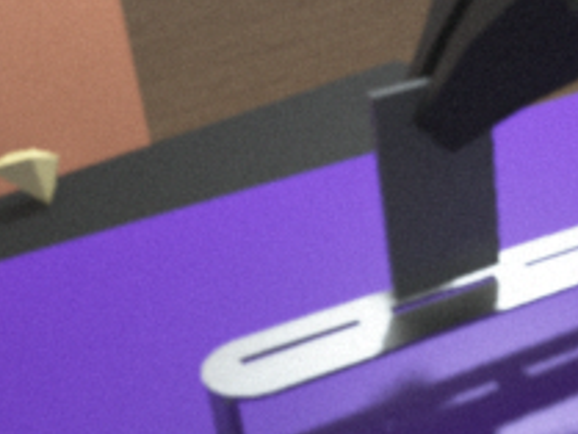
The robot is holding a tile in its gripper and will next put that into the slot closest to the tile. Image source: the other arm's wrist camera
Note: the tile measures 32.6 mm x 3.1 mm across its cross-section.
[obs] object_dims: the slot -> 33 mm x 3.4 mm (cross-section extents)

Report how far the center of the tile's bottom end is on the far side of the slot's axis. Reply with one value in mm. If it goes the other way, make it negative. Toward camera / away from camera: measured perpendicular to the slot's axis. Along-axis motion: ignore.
1.0

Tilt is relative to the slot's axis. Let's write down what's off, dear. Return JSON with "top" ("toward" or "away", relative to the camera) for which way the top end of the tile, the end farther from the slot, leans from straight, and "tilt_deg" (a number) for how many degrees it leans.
{"top": "toward", "tilt_deg": 2.2}

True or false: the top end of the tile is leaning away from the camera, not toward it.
False

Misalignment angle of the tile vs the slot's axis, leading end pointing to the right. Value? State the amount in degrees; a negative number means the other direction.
0.7
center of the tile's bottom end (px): [448, 281]
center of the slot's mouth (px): [445, 292]
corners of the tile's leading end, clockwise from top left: [392, 298], [496, 260], [501, 265], [397, 303]
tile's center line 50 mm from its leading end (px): [433, 118]
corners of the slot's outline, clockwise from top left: [388, 308], [493, 272], [499, 277], [393, 313]
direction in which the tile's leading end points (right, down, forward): [0.01, 0.84, 0.54]
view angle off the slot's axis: 58.0 degrees
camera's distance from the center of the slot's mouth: 31.4 cm
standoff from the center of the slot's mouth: 3.0 mm
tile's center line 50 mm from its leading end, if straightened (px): [435, 114]
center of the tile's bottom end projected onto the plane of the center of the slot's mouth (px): [448, 290]
